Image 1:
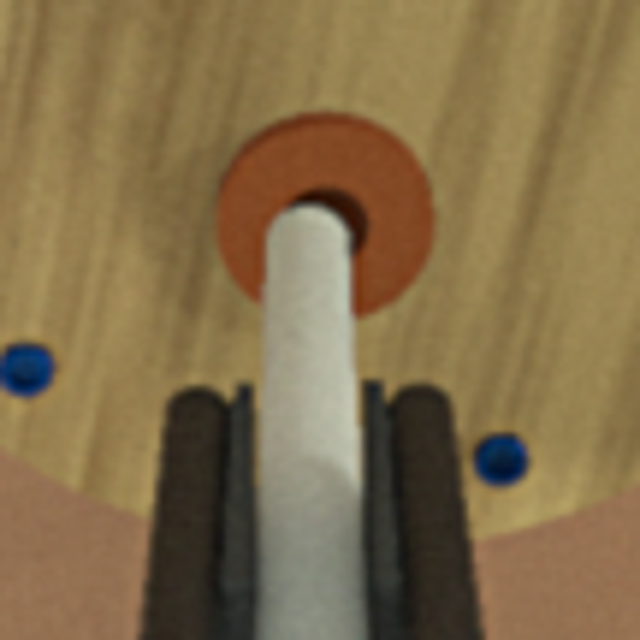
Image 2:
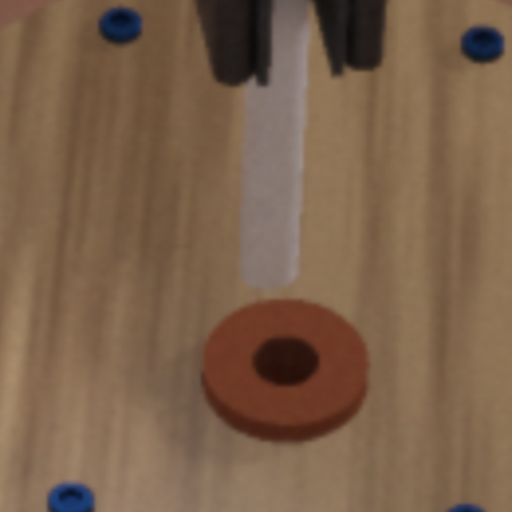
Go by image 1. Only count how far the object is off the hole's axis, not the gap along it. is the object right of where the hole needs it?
no
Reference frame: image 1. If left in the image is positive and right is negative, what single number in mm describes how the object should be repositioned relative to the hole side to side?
-1.5 mm
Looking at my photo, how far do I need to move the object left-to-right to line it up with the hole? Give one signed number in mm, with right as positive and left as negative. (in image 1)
+1.5 mm
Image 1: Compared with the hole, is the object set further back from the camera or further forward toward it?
Further forward
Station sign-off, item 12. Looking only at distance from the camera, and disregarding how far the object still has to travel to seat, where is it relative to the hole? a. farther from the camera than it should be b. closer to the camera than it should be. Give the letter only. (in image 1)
b
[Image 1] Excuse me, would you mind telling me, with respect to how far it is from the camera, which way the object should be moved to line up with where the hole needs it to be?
Farther from the camera
